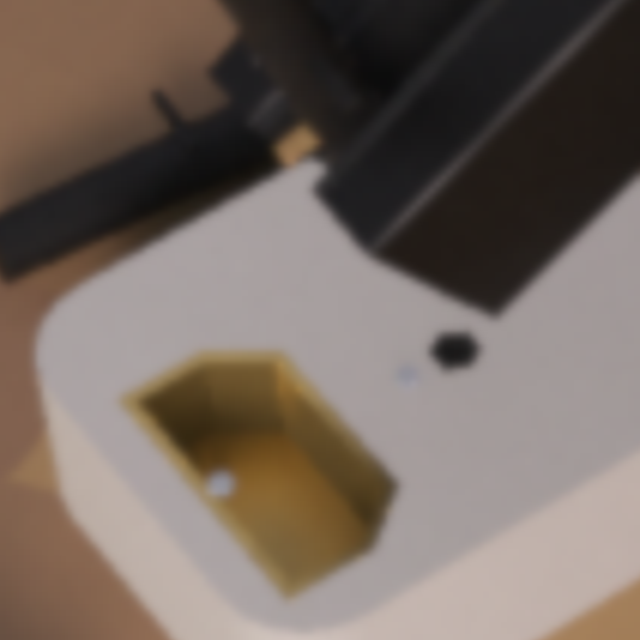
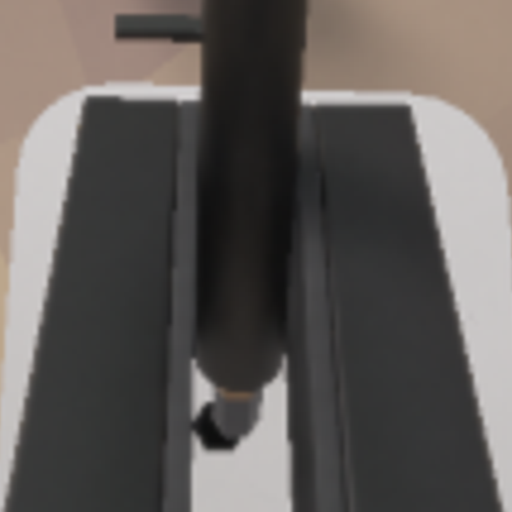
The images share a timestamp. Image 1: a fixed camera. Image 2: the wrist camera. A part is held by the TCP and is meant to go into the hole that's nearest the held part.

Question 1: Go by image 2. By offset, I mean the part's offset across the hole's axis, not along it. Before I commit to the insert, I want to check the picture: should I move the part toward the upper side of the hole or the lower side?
Move it toward the upper side in the picture.
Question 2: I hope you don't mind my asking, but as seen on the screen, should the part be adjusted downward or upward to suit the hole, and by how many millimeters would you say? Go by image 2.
Upward, 1.2 mm
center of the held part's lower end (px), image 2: (236, 419)
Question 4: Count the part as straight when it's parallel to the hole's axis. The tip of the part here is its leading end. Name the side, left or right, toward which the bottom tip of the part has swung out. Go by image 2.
right
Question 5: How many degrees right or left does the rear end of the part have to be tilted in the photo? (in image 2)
2° right.
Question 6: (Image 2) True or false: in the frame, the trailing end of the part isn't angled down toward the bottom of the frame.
True
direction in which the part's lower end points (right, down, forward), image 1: [0.25, 0.44, 0.86]
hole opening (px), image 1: (455, 350)
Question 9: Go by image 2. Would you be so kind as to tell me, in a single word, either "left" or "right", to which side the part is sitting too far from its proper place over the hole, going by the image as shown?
right
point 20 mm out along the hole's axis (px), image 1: (442, 194)
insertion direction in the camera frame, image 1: [0.02, 0.64, 0.77]
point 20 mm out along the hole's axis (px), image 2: (234, 358)
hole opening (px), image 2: (219, 426)
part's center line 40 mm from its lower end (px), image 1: (300, 51)
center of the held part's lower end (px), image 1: (455, 280)
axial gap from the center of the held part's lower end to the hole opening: 7.4 mm
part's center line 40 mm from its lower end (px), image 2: (252, 62)
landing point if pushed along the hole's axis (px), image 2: (230, 442)
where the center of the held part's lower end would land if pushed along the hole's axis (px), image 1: (460, 337)
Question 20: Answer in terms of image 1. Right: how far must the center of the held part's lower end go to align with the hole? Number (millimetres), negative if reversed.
-0.5
